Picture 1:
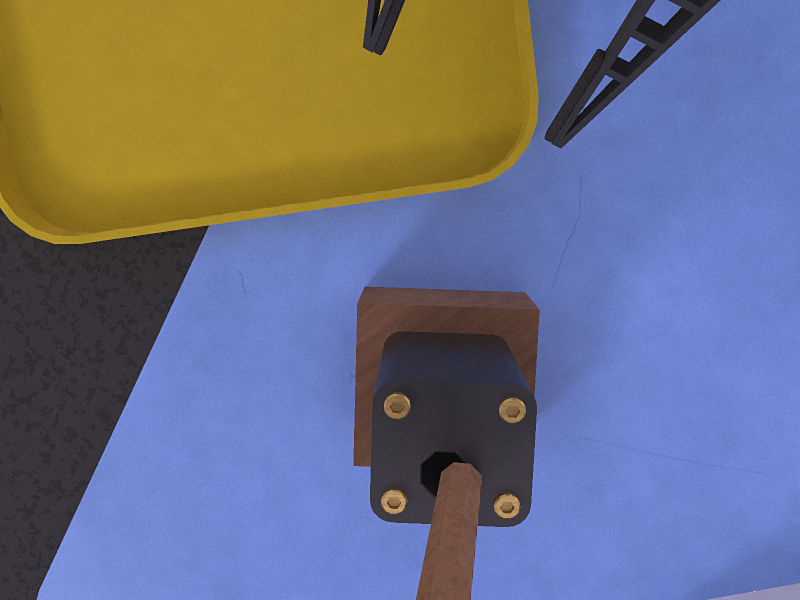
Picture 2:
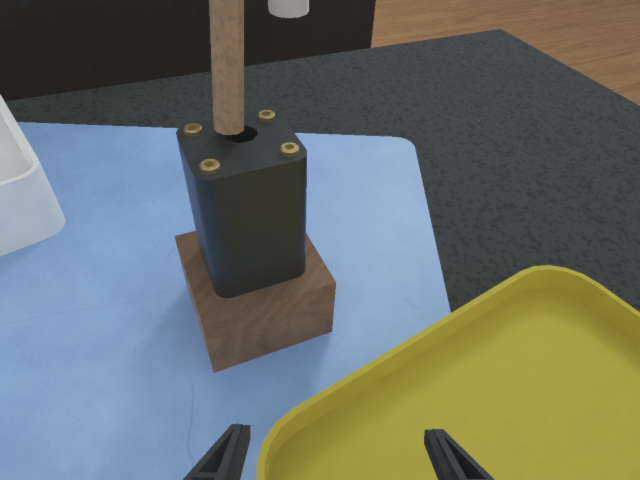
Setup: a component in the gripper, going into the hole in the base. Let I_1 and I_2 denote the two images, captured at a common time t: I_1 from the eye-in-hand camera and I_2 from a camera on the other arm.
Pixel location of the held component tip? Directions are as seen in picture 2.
(228, 129)

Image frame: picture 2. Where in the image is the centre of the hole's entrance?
(240, 133)

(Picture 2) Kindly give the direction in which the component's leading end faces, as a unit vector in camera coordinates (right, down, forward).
[-0.10, 0.80, 0.59]

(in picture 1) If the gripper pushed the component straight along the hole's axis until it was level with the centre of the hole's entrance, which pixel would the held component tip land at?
(460, 477)

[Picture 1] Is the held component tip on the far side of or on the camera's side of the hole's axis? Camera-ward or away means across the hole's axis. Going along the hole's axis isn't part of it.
Far side

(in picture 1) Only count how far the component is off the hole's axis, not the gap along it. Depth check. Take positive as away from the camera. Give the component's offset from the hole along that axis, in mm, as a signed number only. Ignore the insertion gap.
+1.1

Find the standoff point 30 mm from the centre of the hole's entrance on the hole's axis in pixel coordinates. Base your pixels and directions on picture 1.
(449, 535)

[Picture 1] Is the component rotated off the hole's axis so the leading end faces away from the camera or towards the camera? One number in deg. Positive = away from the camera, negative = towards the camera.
-5

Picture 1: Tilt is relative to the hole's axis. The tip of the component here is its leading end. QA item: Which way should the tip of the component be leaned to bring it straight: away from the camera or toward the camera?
The tip should be leaned 5° away from the camera.

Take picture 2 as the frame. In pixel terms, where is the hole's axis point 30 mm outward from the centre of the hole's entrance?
(231, 40)

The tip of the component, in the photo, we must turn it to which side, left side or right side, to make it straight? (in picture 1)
left

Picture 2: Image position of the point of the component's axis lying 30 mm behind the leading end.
(227, 31)

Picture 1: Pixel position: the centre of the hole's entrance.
(444, 474)

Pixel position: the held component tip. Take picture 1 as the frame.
(461, 481)

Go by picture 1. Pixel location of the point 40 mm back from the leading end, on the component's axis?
(445, 588)

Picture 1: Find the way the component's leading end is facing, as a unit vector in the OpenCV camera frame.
[0.14, -0.25, 0.96]

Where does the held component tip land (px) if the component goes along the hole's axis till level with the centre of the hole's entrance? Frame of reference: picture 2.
(229, 134)

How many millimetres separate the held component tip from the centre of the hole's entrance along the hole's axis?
1.8 mm

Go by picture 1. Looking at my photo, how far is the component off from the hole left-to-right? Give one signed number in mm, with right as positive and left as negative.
+3.5 mm
